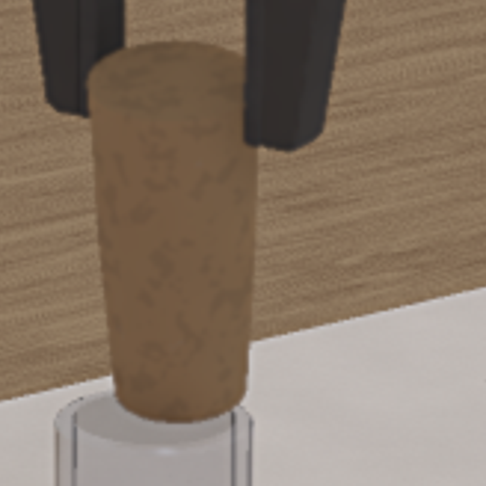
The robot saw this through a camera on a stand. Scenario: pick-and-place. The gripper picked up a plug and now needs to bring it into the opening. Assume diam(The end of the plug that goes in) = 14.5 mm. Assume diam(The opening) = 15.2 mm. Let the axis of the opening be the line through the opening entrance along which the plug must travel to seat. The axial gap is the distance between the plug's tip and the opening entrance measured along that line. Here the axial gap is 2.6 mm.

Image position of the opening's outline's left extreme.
[73, 416]
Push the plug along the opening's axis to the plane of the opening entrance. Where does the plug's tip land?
[180, 414]
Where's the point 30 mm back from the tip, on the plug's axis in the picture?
[174, 105]
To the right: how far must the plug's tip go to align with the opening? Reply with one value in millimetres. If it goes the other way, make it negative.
-2.4
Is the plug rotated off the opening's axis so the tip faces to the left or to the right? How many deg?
Right, 2°
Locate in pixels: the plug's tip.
[180, 387]
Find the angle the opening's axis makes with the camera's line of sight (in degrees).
71°
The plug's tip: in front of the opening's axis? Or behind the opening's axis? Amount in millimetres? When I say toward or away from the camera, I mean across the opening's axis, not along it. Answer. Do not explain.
Behind, 1.0 mm
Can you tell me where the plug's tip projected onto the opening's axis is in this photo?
[154, 391]
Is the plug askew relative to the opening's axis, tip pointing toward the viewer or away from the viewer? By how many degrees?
Away, 13°
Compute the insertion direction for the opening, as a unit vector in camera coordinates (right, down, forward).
[-0.02, 0.96, 0.27]
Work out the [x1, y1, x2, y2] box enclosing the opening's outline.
[73, 391, 235, 444]
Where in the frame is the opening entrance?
[154, 417]
